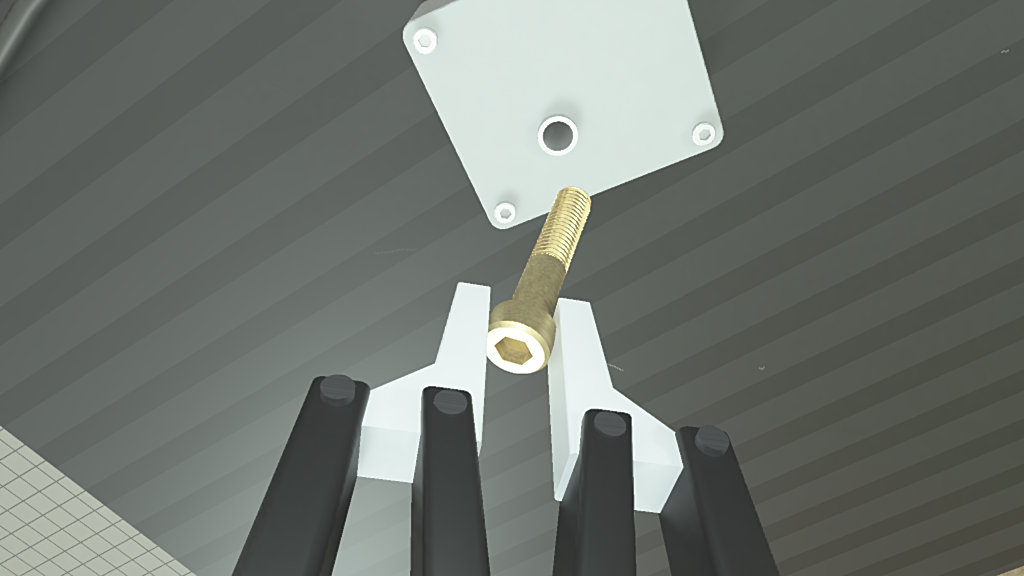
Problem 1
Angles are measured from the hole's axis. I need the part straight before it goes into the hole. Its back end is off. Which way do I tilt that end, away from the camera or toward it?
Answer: Toward the camera.
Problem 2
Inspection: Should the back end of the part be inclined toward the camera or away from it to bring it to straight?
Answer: The back end should be inclined 7° toward the camera.
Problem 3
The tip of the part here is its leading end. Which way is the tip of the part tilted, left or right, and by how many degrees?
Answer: Right, 20 degrees
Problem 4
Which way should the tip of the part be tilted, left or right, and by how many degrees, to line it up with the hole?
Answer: Left, 20 degrees
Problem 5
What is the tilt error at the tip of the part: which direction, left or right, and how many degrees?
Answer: Right, 20°
